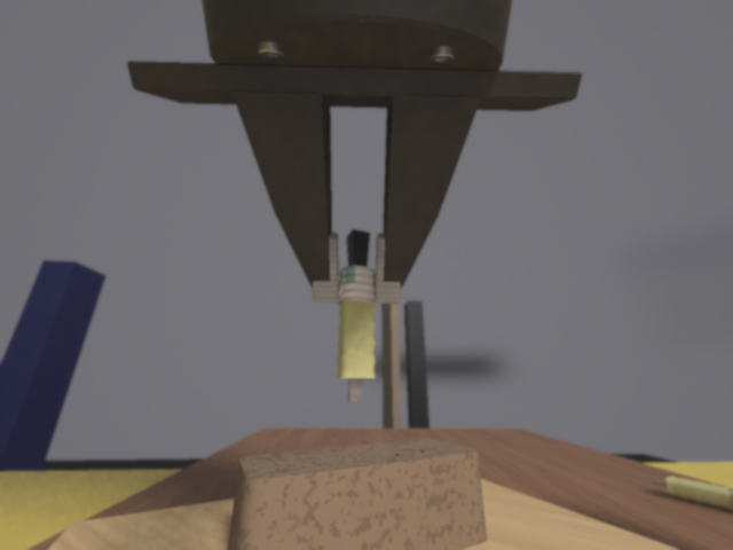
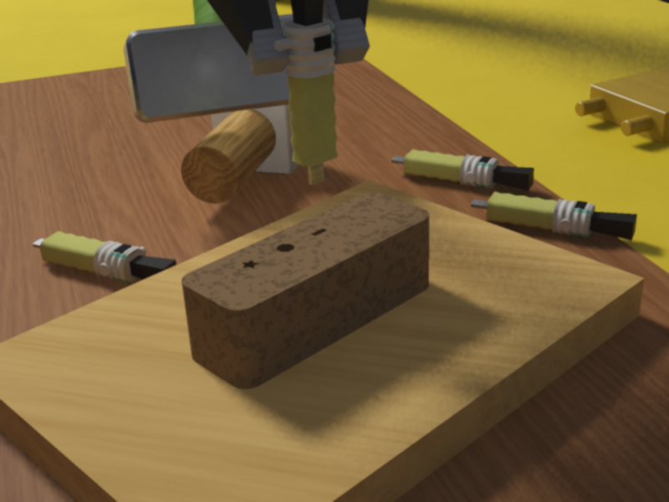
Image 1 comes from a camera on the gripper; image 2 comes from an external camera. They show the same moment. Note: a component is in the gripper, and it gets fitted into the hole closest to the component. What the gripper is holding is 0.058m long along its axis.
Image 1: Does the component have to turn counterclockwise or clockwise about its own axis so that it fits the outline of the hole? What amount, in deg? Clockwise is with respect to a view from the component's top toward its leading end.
Can't tell exactly from this view: probably between 12 degrees clockwise and 19 degrees counterclockwise. I'd look again from closer, or from another side.
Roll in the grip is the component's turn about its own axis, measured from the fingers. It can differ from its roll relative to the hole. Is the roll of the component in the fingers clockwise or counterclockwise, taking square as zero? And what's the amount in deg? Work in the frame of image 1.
Can't tell exactly from this view: somewhere between 1 degree clockwise and 29 degrees counterclockwise. I'd look again from closer, or from another side.
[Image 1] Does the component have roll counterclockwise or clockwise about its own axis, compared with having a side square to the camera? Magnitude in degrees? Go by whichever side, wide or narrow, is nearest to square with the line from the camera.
Unclear from this view: somewhere between 11 degrees clockwise and 29 degrees counterclockwise. A closer look or another angle would help.
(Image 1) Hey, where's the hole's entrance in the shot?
(354, 458)
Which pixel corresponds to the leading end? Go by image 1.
(355, 402)
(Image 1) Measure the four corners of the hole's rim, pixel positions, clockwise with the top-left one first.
(345, 458), (360, 457), (363, 458), (348, 460)
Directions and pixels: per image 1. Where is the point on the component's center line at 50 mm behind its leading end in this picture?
(357, 253)
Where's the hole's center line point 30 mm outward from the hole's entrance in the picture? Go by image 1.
(356, 352)
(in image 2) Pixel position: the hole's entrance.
(318, 232)
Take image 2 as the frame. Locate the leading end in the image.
(316, 182)
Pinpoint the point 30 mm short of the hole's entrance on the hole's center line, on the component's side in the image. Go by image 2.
(313, 130)
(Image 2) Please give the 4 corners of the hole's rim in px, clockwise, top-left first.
(310, 234), (322, 228), (327, 230), (315, 236)
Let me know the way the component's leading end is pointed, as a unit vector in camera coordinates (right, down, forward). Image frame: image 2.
[0.04, 0.89, 0.46]
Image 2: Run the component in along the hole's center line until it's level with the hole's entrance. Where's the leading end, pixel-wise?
(319, 232)
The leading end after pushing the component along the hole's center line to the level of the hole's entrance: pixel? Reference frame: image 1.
(354, 458)
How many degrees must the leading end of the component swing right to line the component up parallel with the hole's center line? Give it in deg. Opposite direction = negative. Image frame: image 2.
0
